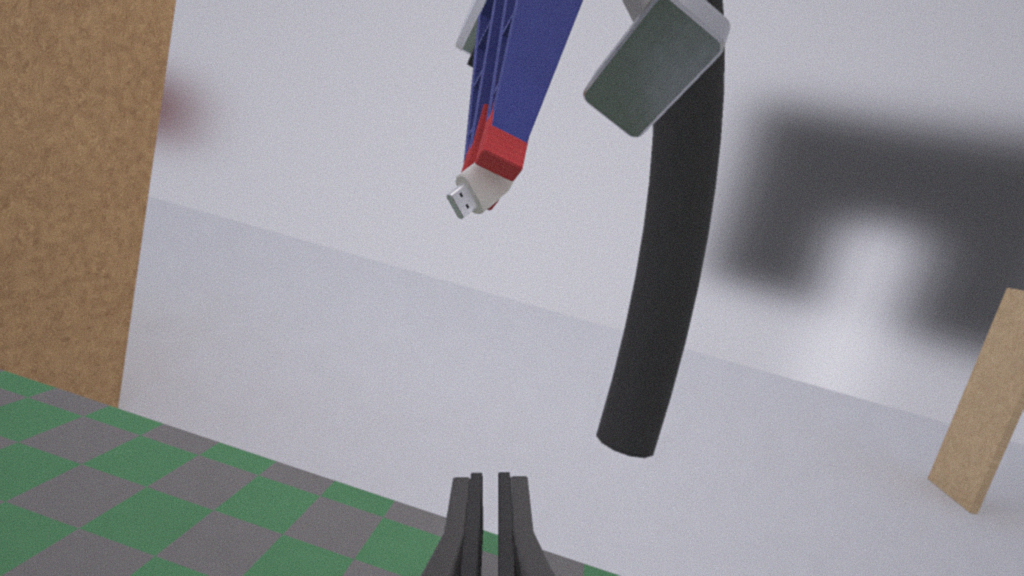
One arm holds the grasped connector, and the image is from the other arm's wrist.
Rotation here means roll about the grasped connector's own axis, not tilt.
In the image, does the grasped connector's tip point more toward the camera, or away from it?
toward
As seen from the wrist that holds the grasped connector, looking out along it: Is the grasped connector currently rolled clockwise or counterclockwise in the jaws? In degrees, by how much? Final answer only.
26° counterclockwise
